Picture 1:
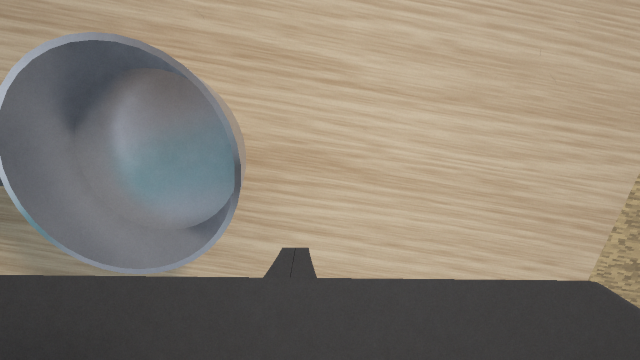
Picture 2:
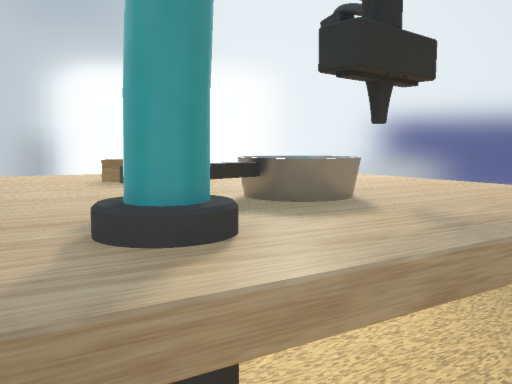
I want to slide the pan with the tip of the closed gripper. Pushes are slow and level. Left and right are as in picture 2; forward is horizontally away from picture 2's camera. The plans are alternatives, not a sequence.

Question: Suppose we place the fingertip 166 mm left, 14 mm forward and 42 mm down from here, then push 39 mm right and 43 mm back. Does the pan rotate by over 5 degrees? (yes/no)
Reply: no

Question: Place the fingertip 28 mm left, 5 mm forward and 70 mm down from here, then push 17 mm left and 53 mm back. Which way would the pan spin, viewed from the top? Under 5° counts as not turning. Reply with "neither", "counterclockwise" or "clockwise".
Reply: clockwise

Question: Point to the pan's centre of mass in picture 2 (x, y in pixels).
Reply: [290, 181]

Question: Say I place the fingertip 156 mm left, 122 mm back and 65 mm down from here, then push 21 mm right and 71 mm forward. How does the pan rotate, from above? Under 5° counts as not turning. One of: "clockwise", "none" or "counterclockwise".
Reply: clockwise

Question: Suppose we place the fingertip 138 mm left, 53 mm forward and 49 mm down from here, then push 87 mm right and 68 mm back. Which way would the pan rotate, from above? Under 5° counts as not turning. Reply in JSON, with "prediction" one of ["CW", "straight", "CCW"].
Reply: {"prediction": "CW"}

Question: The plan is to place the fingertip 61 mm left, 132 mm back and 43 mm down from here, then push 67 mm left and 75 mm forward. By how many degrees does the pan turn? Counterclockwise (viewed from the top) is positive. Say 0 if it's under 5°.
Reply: -23

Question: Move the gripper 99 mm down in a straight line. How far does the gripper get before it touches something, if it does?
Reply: About 80 mm

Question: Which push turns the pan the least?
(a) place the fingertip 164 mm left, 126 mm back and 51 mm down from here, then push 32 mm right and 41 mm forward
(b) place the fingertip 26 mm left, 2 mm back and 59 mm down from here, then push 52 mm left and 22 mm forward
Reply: (a)

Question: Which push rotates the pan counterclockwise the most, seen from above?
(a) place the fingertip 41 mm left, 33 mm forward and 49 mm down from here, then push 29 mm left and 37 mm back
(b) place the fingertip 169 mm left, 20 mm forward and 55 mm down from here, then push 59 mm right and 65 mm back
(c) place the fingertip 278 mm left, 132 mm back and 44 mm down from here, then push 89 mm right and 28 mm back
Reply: (c)

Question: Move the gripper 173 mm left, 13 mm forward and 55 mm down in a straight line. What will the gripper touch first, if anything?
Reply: The pan
